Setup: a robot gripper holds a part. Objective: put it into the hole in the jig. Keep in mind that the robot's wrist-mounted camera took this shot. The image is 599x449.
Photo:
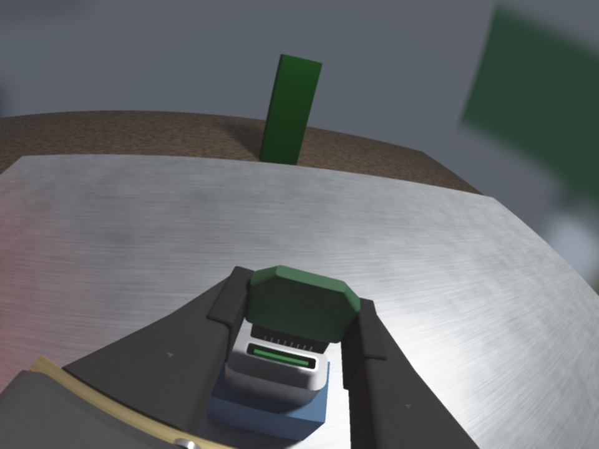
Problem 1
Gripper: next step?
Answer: It's lined up and straight, so guide it straight in.
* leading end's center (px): (287,341)
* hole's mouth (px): (281,356)
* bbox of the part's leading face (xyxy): [249, 326, 324, 355]
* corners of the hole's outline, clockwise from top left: (248,342), (316,358), (315,370), (245,353)
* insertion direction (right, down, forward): [-0.23, 0.82, 0.53]
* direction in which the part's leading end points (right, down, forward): [-0.23, 0.82, 0.53]
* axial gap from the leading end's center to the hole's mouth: 13.2 mm
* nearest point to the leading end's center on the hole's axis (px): (287,341)
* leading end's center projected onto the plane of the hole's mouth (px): (282,356)
